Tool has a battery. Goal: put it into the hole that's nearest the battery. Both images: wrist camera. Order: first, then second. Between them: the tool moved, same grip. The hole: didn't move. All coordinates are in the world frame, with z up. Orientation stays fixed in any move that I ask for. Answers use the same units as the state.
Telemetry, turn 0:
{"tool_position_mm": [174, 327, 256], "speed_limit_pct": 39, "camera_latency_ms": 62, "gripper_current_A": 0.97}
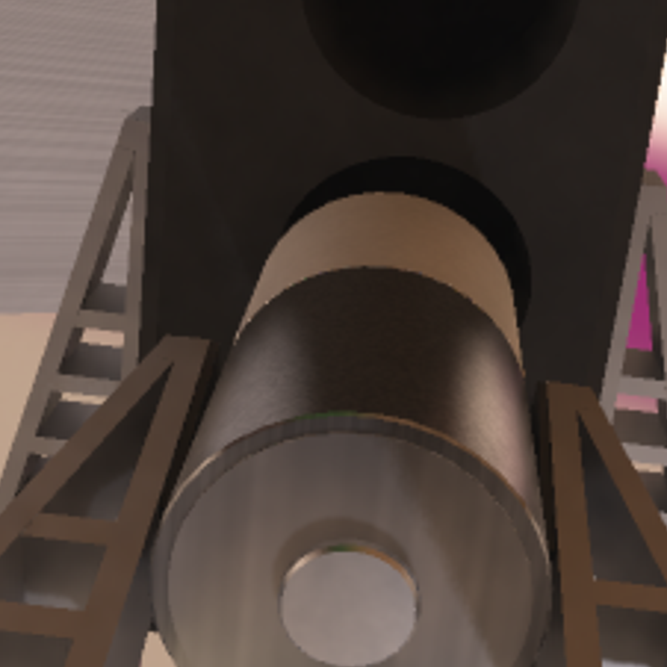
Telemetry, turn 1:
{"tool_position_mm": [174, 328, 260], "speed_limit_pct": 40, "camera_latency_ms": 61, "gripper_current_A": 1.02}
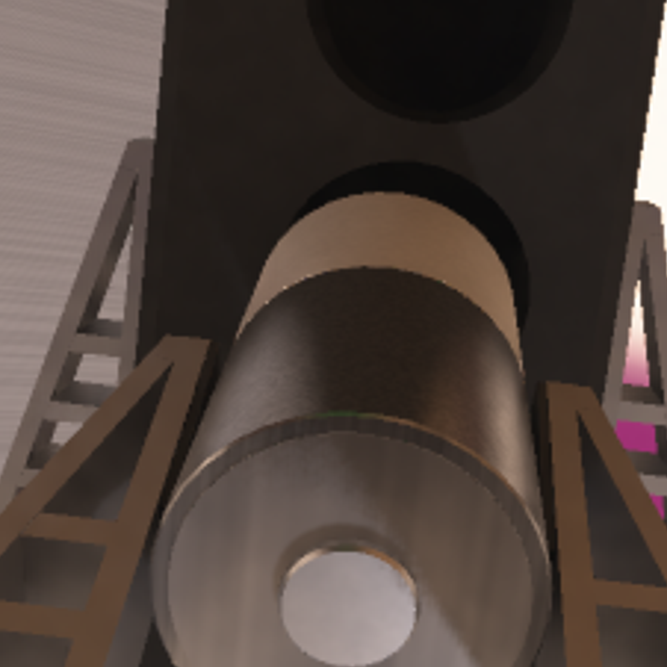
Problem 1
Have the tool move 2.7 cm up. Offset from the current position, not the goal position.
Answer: [0, 0, 27]
